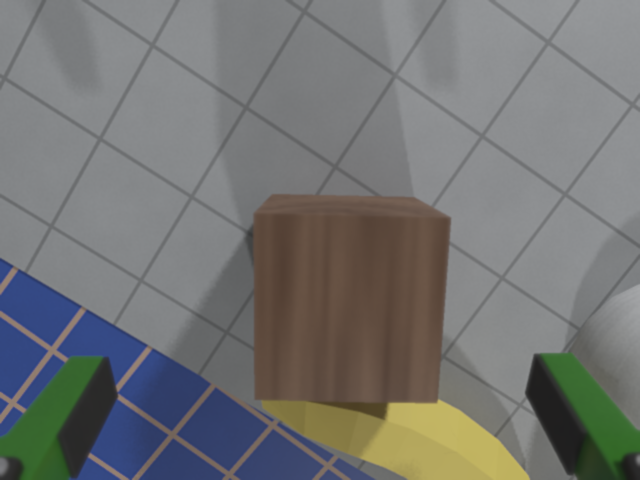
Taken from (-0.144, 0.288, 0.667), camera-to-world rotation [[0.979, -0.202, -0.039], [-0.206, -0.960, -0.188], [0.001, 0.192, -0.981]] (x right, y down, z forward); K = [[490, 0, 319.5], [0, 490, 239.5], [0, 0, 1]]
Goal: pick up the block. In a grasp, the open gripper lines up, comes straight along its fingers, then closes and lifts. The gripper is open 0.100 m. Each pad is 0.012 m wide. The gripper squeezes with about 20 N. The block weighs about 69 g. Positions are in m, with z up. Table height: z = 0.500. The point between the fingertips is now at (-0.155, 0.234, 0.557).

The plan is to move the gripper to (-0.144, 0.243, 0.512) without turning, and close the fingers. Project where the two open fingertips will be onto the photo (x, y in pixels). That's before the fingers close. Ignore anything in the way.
(195, 280) and (501, 278)

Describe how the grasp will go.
It's held firmly, and lifts cleanly.

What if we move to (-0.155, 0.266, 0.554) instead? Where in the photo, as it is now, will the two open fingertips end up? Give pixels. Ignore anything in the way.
(80, 247) and (506, 244)
